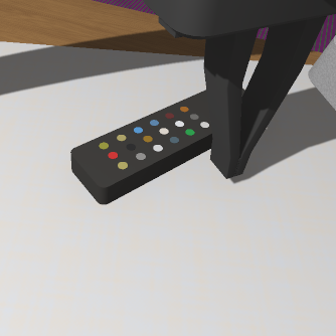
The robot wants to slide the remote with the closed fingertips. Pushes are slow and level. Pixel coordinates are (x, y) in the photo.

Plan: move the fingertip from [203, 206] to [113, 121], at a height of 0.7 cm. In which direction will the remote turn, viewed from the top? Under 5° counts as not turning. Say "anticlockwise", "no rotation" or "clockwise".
clockwise
